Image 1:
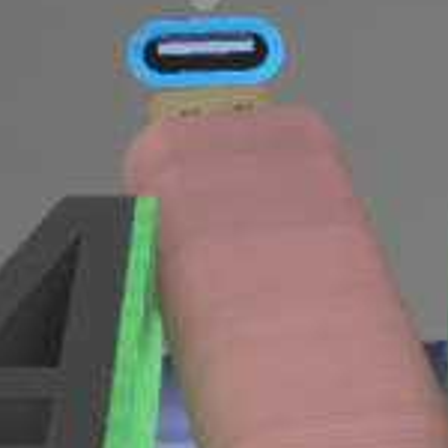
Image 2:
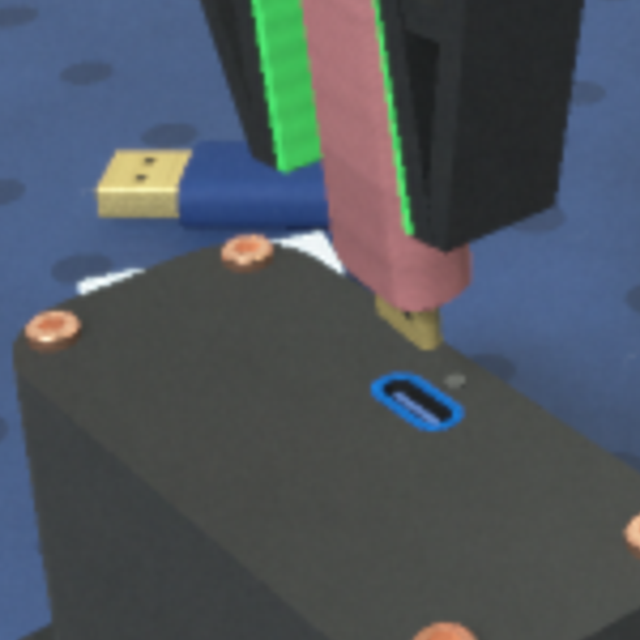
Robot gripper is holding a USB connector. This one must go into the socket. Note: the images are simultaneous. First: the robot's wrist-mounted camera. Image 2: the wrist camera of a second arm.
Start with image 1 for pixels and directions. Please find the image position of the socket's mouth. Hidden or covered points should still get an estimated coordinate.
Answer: (205, 52)
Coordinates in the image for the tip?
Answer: (208, 102)
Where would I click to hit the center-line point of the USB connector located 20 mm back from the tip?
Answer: (269, 280)
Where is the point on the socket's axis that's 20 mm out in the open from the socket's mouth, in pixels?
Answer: (222, 186)
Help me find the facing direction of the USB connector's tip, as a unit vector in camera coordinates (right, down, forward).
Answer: [-0.22, -0.62, 0.76]
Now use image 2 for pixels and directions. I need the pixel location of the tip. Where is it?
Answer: (409, 325)
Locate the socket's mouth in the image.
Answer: (416, 401)
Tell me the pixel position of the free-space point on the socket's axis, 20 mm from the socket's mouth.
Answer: (403, 209)
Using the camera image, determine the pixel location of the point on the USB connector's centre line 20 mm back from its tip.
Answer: (390, 150)
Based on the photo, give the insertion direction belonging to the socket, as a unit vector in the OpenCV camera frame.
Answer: [0.02, 0.90, 0.43]
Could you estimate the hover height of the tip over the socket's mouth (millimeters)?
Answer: 8.0
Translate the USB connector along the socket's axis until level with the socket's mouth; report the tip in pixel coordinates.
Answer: (415, 400)
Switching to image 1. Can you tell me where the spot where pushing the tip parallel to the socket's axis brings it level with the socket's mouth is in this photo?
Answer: (202, 52)
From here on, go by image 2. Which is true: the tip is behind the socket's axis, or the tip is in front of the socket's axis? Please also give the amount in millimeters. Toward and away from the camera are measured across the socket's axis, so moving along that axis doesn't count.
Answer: 0.2 mm behind
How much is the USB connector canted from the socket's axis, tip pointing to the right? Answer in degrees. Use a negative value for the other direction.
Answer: +2
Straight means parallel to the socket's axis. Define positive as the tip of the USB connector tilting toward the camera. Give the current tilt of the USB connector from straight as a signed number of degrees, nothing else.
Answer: -10
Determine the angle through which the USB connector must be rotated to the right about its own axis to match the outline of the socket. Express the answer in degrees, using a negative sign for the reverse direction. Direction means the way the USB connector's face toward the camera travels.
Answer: 0
